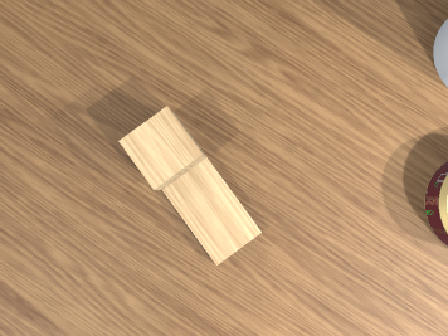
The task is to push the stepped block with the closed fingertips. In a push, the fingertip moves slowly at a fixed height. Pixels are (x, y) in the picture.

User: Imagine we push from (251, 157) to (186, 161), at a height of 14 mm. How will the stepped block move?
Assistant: It slides, and turns counterclockwise by about 15° (seen from above).
